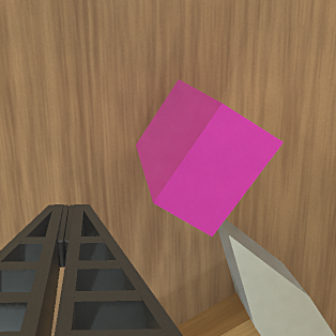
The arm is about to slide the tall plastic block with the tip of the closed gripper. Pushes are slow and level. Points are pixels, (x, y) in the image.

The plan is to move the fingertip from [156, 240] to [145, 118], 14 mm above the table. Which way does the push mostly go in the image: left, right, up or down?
up

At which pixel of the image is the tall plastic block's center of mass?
[192, 144]

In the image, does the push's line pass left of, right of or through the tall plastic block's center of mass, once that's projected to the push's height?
Left of it

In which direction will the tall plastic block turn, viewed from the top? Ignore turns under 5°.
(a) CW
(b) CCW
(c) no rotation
a
